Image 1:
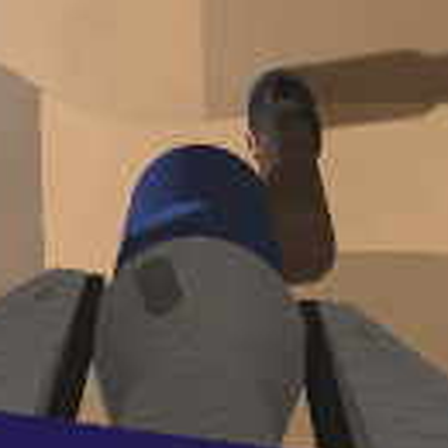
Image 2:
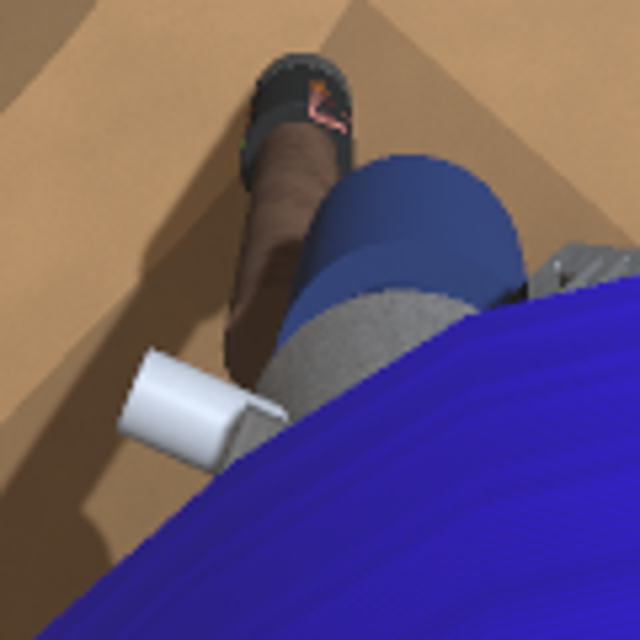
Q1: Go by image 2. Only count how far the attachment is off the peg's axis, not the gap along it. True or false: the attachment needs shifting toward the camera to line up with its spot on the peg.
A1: False
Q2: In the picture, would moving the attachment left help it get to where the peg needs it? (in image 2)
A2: Yes
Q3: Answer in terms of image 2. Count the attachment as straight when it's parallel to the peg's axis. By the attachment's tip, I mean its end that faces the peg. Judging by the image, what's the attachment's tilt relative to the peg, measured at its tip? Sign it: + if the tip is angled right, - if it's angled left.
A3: 5°
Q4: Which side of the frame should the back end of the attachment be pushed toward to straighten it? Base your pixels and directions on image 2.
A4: Right
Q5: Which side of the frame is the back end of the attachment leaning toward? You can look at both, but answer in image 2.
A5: Left
